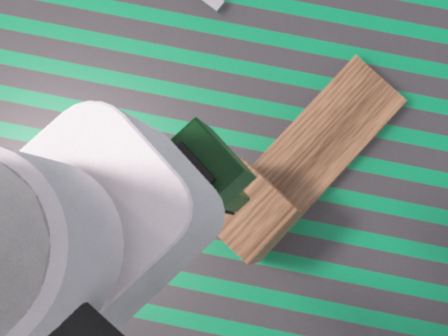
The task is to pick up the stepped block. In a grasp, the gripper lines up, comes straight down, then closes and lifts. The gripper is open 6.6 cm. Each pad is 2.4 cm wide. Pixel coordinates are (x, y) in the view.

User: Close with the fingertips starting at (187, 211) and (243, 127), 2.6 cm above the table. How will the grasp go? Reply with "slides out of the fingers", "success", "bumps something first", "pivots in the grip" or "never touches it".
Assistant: slides out of the fingers
